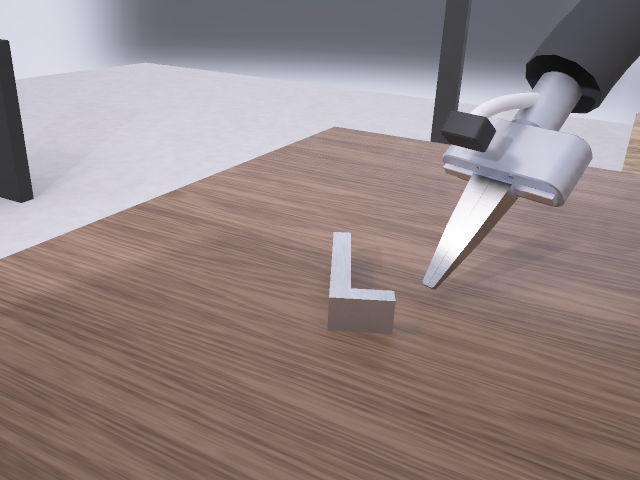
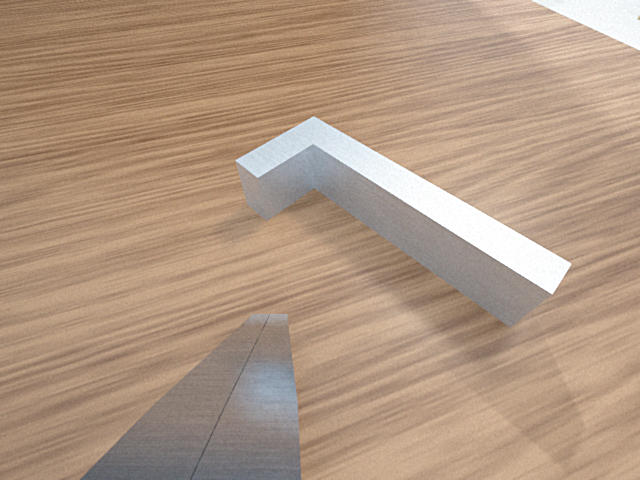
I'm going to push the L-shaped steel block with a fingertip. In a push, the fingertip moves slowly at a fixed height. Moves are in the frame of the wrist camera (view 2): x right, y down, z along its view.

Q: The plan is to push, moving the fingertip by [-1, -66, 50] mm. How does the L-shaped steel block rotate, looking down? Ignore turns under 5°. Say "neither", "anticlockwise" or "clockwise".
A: clockwise

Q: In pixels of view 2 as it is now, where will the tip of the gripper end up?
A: [284, 173]

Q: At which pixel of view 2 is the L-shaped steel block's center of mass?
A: [372, 200]

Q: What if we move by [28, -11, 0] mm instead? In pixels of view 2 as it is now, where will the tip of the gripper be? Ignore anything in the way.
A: [343, 290]

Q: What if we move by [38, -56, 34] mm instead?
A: [359, 188]
